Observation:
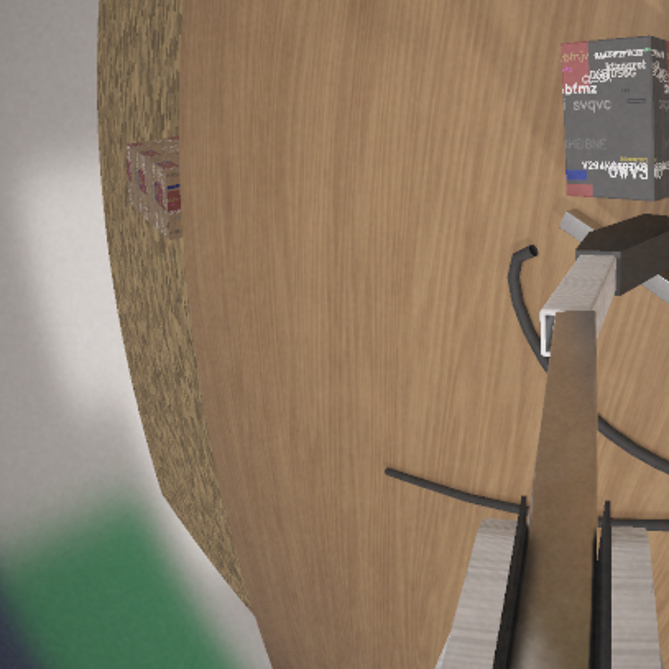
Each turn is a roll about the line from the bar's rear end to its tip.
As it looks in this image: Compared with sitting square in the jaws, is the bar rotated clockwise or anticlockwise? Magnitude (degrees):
anticlockwise, 4.5°

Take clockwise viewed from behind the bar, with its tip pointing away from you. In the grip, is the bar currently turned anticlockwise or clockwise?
anticlockwise
